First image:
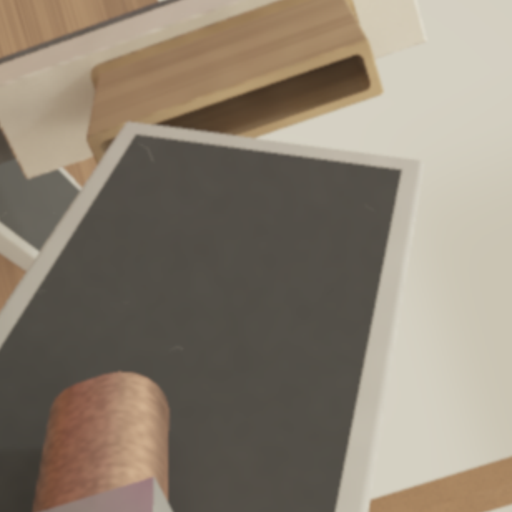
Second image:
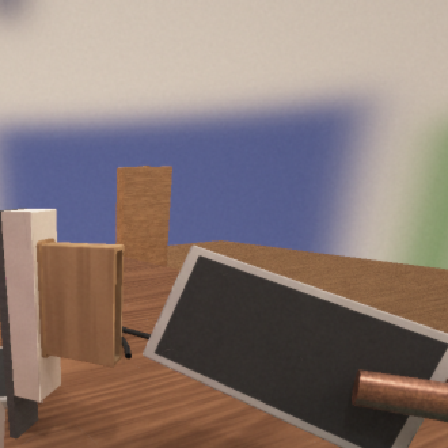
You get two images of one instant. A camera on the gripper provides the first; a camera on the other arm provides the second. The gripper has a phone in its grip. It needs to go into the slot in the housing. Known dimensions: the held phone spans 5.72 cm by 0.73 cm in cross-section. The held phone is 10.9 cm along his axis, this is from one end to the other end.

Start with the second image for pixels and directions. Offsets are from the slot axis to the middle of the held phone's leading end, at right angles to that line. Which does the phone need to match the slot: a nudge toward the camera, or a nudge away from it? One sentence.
It needs a nudge away from the camera.
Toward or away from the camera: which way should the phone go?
Away from the camera
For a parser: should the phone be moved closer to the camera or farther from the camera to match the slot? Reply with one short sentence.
It should be moved farther from the camera.
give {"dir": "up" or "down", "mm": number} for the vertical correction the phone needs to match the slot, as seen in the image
{"dir": "down", "mm": 5.7}
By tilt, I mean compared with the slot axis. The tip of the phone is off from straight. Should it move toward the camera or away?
away
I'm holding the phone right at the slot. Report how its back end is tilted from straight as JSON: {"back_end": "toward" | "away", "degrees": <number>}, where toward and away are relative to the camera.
{"back_end": "away", "degrees": 7}
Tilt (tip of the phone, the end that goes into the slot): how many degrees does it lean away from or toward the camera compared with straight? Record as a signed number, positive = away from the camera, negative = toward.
-7°
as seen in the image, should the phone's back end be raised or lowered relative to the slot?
it should be raised.
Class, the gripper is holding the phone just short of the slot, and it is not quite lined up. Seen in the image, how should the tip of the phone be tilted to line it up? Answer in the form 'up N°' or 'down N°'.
down 16°
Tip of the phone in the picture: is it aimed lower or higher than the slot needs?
higher
